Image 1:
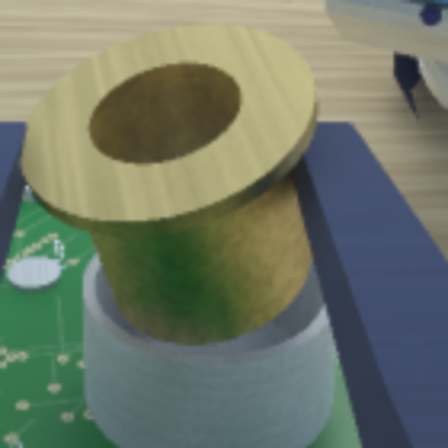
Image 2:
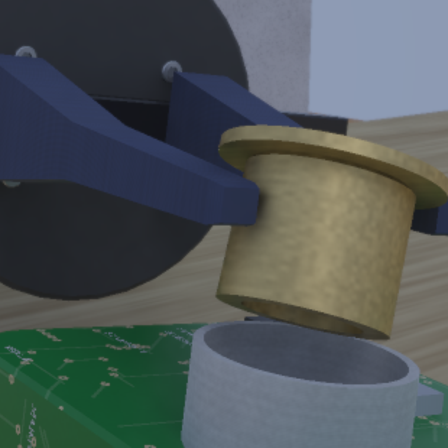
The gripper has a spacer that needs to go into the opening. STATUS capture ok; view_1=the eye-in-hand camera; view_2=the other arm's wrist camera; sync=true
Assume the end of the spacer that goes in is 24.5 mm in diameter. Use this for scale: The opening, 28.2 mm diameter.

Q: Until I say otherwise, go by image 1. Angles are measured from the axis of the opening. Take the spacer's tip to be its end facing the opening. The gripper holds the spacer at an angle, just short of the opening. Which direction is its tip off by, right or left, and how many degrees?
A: Right, 13 degrees
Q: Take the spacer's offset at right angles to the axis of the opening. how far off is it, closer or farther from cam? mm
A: closer, 2 mm
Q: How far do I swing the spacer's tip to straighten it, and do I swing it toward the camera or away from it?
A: 14°, toward the camera
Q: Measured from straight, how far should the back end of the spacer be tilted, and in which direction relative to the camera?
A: 14°, away from the camera
